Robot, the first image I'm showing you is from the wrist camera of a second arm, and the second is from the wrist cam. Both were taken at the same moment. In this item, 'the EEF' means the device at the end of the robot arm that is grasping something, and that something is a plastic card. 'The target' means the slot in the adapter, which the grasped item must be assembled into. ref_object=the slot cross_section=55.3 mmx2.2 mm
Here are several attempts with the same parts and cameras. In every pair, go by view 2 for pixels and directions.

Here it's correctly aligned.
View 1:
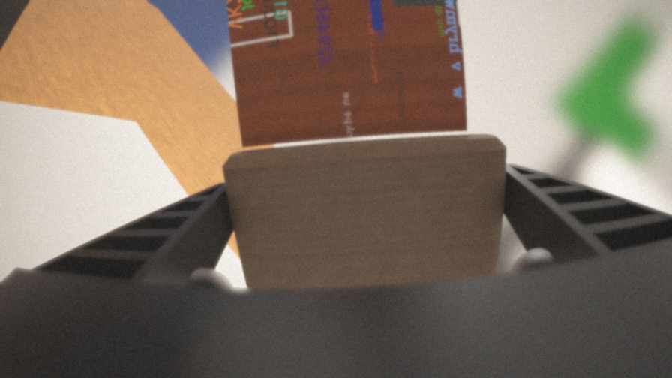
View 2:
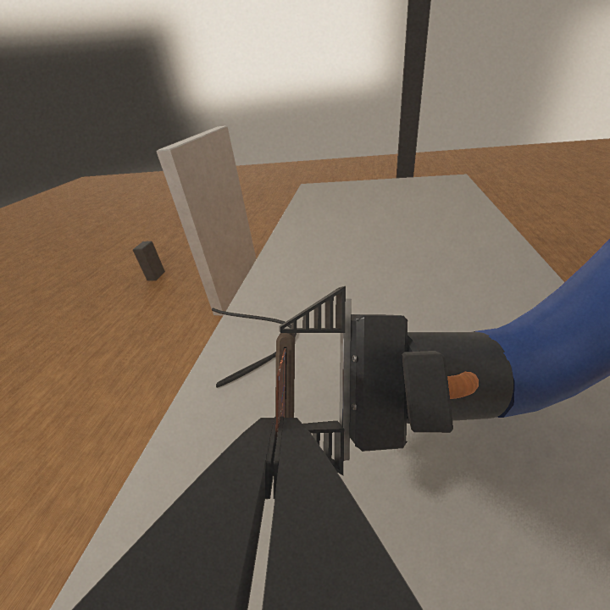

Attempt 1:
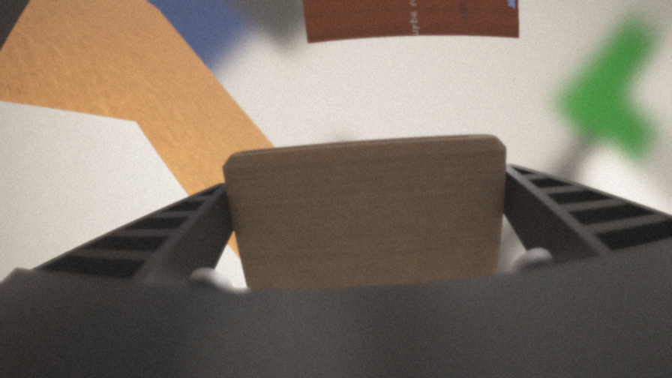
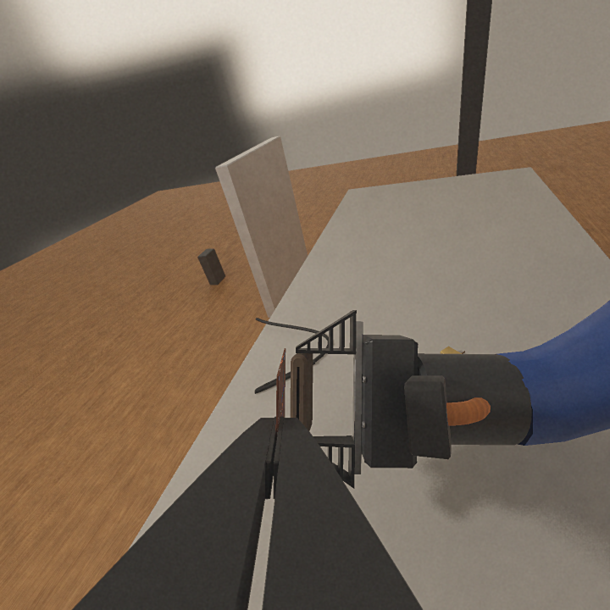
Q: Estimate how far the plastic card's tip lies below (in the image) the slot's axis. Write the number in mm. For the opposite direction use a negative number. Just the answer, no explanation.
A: -17.8
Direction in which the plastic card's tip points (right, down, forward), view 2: [-0.03, 0.01, 1.00]
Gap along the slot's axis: 24.7 mm
